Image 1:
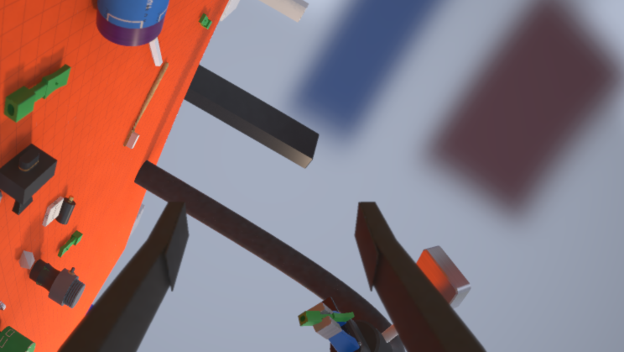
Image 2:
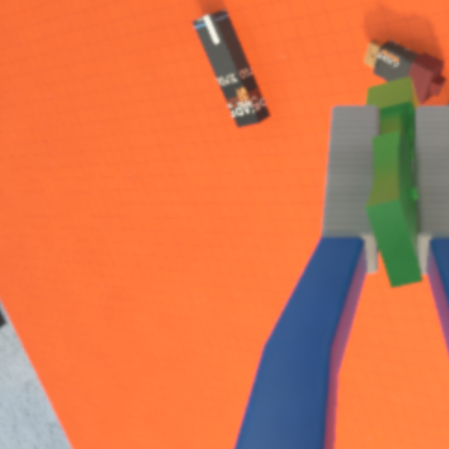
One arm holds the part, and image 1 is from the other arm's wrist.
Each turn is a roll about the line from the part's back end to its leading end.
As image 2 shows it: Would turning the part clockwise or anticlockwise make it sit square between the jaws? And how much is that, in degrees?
15° clockwise
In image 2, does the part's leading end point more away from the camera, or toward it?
Away
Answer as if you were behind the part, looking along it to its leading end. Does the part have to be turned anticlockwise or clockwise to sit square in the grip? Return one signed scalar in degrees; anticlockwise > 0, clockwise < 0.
-15
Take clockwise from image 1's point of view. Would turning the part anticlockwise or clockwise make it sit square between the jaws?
Anticlockwise
